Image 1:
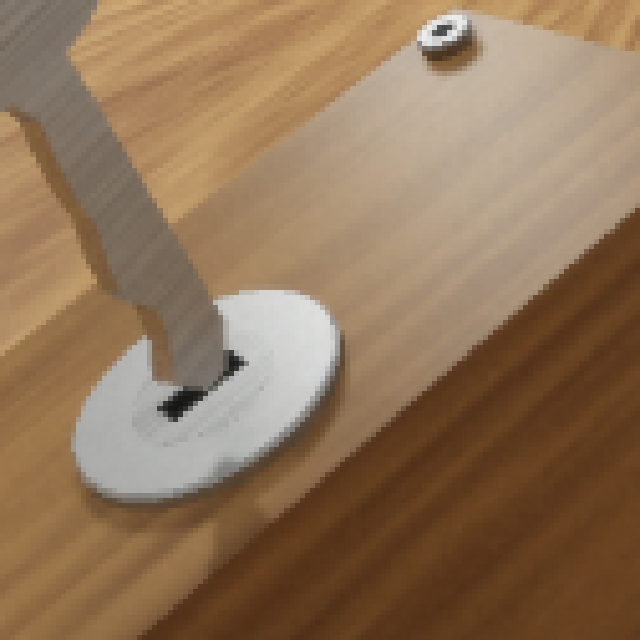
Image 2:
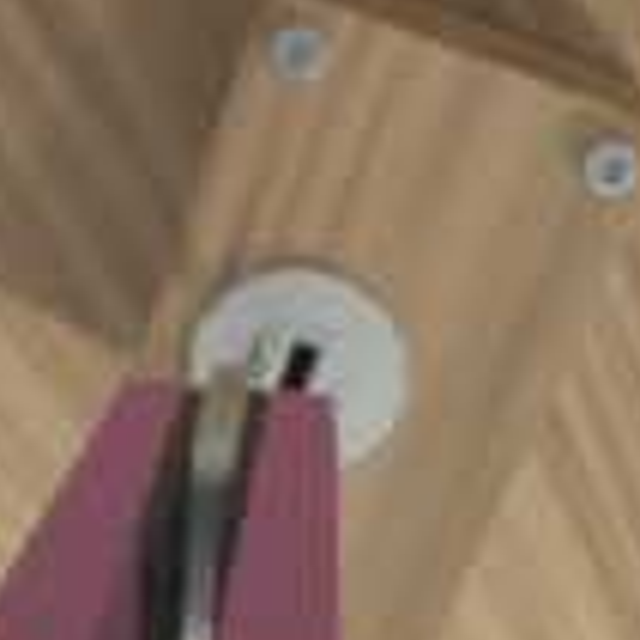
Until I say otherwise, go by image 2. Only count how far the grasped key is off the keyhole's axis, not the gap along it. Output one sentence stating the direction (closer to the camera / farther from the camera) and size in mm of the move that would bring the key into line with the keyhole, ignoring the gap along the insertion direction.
Move it 2 mm farther from the camera.

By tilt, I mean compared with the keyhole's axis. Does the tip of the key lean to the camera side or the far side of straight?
It leans to the far side, by 2.1°.

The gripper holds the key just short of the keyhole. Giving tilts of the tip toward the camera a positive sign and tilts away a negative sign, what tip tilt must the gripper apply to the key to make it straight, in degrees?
+2.1°

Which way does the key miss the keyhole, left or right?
left

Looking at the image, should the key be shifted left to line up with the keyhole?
No

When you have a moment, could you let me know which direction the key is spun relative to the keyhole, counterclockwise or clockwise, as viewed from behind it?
Counterclockwise

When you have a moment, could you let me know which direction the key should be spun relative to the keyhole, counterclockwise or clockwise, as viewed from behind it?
Clockwise
